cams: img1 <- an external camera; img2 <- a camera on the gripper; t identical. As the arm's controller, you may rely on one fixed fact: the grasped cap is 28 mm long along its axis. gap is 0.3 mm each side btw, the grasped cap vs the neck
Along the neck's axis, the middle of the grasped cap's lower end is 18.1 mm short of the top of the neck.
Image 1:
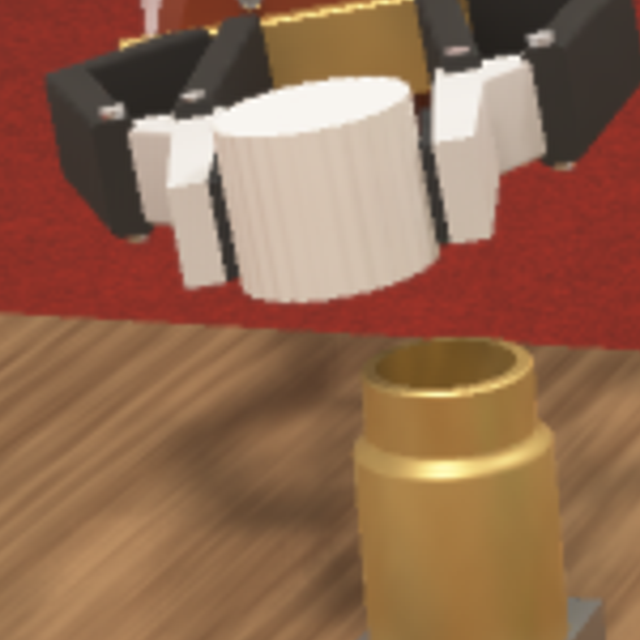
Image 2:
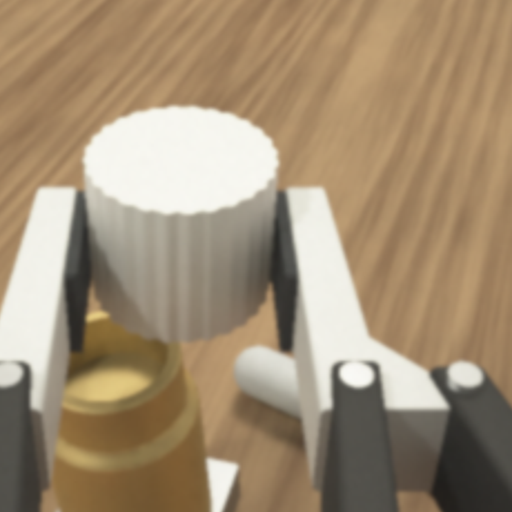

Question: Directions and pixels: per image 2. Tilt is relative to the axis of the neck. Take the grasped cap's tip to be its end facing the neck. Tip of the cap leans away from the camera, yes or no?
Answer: Yes
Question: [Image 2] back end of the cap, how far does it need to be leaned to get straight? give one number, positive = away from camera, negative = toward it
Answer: +1.9°
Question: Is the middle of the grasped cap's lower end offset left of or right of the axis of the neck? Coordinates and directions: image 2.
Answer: right
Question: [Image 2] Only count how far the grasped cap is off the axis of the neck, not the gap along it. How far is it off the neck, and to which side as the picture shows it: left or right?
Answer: 16.2 mm to the right
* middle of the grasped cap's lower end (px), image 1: [341, 268]
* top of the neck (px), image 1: [446, 363]
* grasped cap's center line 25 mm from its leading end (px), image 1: [314, 126]
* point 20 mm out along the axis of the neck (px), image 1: [436, 250]
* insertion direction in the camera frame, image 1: [0.09, 0.99, 0.15]
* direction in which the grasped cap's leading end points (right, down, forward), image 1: [0.18, 0.98, 0.12]
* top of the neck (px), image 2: [109, 356]
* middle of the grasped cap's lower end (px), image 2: [180, 280]
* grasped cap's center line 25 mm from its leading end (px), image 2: [180, 172]
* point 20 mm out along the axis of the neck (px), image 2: [94, 279]
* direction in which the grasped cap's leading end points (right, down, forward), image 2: [0.00, 0.84, 0.54]
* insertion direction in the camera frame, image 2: [0.10, 0.84, 0.53]
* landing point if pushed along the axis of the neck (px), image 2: [189, 349]
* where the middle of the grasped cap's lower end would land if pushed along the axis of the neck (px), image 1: [350, 371]
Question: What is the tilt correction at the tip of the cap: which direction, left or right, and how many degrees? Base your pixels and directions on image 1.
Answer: Left, 5.6°
